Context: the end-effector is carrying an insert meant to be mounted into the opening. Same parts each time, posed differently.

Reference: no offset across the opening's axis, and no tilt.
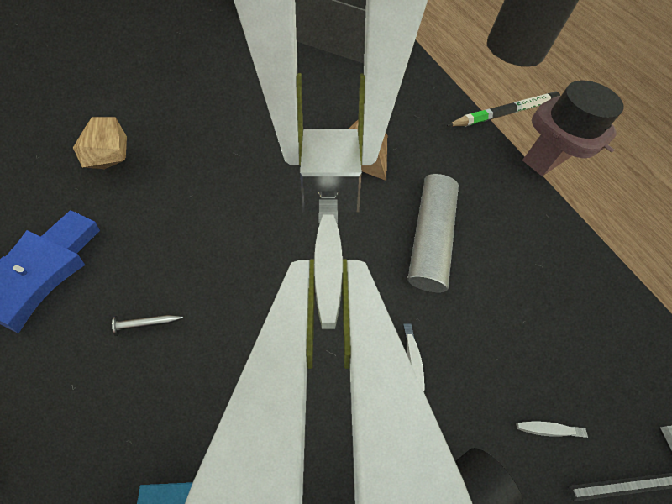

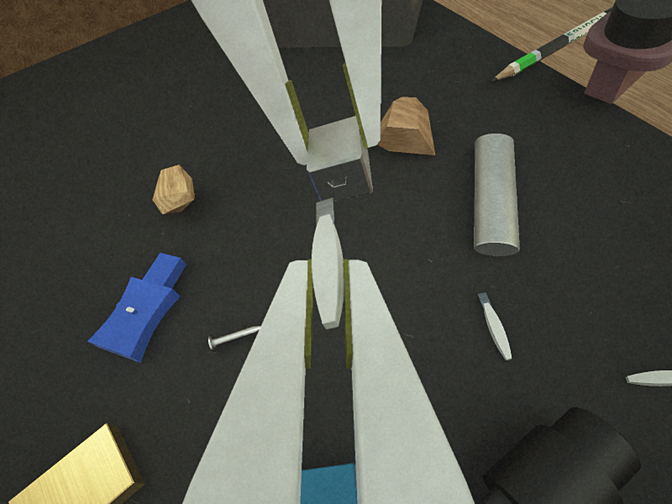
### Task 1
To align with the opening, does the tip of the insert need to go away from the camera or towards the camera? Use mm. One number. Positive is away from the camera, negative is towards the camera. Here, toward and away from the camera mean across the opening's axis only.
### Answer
1.8

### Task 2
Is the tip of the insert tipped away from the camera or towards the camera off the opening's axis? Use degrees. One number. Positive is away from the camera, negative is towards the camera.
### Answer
0.5

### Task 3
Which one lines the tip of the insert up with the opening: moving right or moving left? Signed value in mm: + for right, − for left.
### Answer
3.8

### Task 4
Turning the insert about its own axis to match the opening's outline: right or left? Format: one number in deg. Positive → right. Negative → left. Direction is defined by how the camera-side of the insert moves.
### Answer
1.8

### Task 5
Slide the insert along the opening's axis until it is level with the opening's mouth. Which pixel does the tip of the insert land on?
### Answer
[325, 177]

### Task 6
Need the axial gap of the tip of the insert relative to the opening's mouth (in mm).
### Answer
11.6 mm

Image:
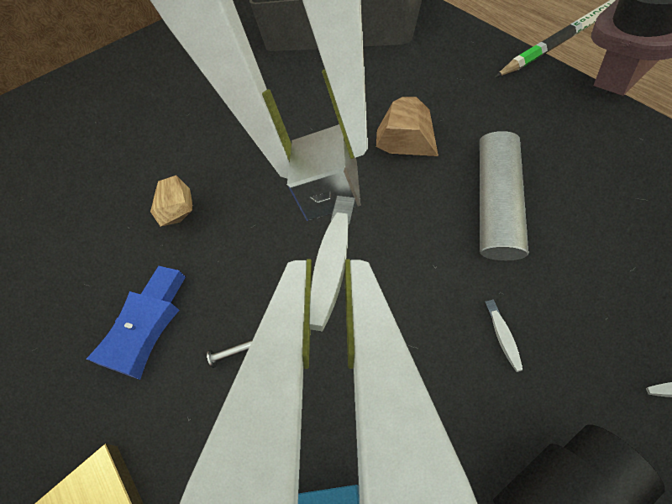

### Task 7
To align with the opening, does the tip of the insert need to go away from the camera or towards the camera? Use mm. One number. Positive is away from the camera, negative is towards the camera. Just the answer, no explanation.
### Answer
0.9

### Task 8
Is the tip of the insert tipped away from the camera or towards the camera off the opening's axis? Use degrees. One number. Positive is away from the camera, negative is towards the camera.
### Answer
-3.2

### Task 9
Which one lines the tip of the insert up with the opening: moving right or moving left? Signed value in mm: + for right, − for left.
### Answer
-6.7

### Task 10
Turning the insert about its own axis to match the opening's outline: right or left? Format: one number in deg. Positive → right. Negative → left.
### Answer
-20.3

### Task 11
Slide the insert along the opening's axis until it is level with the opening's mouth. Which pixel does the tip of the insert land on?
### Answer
[345, 194]

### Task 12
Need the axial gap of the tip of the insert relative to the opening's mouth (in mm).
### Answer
2.0 mm

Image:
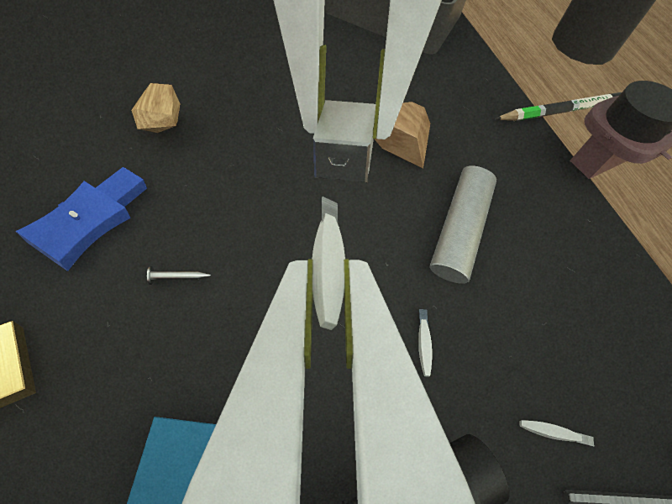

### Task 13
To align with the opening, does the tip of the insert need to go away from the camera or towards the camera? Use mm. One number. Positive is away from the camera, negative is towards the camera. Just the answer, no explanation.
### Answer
-2.2

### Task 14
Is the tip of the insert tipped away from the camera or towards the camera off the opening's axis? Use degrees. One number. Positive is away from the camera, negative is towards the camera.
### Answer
3.1

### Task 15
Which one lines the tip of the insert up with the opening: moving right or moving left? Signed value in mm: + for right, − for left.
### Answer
0.2

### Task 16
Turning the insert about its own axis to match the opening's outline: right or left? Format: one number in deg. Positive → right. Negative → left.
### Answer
-29.9

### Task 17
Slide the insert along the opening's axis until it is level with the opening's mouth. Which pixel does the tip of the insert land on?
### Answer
[336, 167]

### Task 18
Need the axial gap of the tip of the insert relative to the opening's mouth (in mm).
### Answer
16.3 mm

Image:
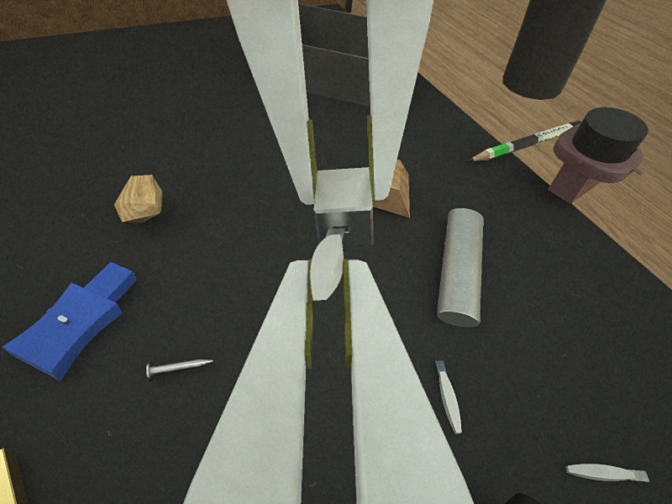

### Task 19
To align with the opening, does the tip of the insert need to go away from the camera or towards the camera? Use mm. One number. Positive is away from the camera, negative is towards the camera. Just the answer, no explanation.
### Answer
-0.2

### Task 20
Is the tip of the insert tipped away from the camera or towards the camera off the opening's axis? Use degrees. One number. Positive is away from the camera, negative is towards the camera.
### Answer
18.5

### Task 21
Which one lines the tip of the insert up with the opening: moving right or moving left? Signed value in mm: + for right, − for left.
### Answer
1.5

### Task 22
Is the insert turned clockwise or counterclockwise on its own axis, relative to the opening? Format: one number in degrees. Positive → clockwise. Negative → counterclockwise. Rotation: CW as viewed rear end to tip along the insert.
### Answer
-3.0

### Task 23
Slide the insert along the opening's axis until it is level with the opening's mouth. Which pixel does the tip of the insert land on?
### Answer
[337, 229]

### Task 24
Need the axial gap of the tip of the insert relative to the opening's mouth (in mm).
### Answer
0.5 mm

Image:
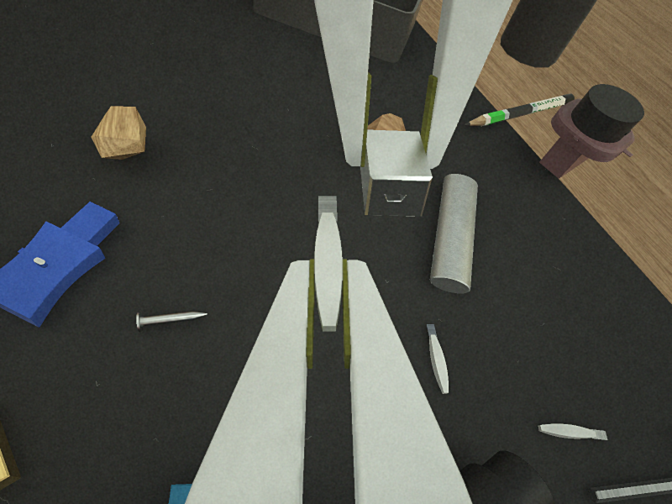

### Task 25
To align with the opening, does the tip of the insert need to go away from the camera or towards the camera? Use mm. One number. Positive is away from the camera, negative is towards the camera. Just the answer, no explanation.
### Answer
2.8

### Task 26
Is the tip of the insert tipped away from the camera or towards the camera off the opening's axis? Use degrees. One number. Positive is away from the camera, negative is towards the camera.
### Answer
-2.4

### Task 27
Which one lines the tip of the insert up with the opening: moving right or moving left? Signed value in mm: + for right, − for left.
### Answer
18.8

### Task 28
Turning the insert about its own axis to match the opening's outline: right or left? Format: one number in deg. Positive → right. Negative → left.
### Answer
1.9

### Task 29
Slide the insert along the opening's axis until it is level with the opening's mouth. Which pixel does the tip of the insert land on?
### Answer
[327, 196]

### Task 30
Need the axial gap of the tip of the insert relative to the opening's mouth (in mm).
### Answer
0.5 mm

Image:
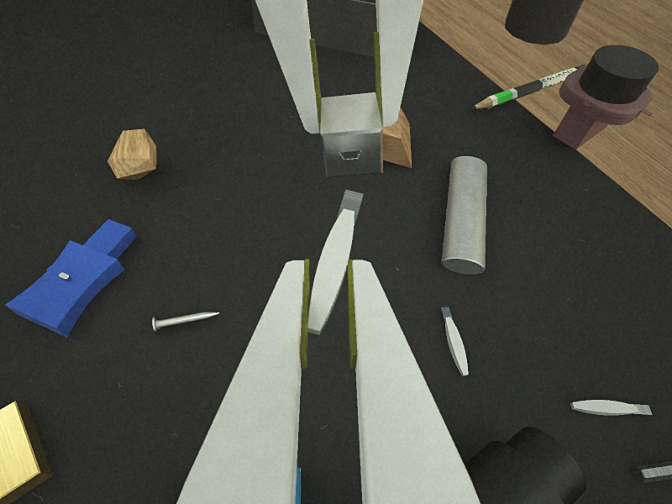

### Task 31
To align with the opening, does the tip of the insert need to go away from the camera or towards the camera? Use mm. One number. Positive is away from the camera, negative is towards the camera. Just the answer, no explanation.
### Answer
-5.2

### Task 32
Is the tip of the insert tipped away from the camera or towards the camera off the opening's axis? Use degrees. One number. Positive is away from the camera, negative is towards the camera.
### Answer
-9.9

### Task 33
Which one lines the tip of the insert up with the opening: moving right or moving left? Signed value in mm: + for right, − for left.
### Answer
-0.3

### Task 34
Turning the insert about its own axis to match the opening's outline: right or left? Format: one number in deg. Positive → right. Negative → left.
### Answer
-11.7

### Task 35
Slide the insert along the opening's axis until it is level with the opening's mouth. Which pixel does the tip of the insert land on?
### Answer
[352, 170]

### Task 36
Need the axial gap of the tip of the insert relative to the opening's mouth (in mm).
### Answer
11.2 mm

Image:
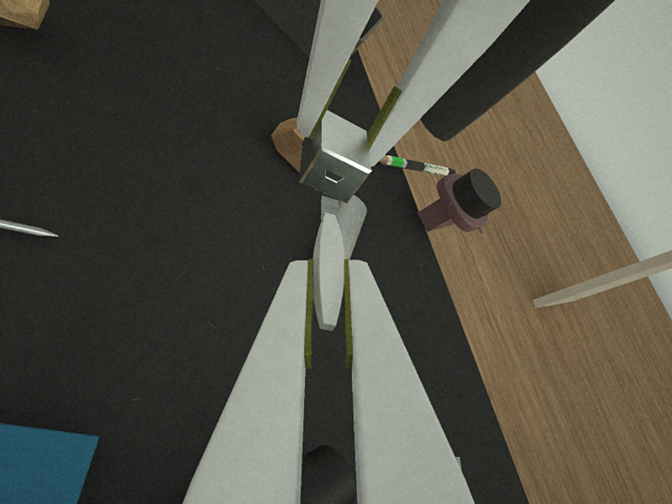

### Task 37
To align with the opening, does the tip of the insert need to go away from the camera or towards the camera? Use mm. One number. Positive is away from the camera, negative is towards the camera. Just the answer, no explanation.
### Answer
-0.1

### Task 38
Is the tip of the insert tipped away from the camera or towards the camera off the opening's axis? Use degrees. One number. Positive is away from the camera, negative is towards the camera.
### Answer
-1.6

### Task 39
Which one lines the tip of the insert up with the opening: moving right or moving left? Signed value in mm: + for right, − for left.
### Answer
1.2

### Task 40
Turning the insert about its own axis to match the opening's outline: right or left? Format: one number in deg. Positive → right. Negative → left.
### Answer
7.8

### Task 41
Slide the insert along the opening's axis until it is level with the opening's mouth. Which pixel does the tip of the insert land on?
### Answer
[328, 177]

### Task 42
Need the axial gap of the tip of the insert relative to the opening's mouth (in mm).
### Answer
10.9 mm
